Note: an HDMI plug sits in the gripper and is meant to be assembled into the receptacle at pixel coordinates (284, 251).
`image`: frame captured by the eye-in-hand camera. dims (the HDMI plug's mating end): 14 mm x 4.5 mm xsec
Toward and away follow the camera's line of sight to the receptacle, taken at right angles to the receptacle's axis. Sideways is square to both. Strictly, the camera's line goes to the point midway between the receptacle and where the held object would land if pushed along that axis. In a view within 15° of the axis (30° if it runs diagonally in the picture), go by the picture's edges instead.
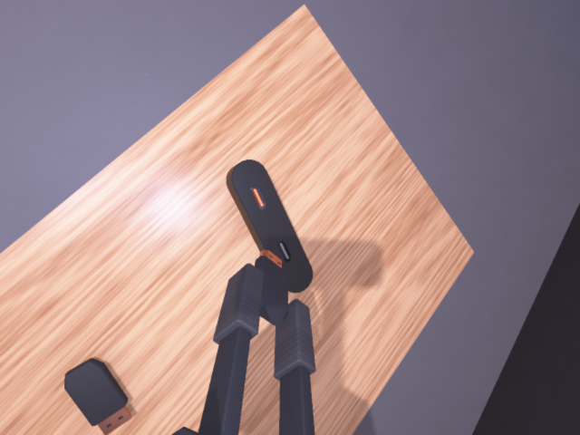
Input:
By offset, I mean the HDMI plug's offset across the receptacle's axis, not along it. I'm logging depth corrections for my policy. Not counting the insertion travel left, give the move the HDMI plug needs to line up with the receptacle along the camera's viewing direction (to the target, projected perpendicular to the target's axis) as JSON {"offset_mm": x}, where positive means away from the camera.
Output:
{"offset_mm": 13.5}
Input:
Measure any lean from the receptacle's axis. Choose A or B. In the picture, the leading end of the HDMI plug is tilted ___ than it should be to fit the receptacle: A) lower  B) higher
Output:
B
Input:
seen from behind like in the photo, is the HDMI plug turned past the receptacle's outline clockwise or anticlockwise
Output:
anticlockwise
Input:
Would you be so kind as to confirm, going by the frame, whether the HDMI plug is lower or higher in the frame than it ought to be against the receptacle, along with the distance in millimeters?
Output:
Lower, 6.2 mm
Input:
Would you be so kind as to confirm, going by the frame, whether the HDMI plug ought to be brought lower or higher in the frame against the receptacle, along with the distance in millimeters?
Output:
Higher, 6.2 mm
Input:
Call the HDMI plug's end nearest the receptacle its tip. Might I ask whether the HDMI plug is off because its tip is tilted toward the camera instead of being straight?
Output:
No
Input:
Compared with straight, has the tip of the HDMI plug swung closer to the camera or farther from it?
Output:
farther
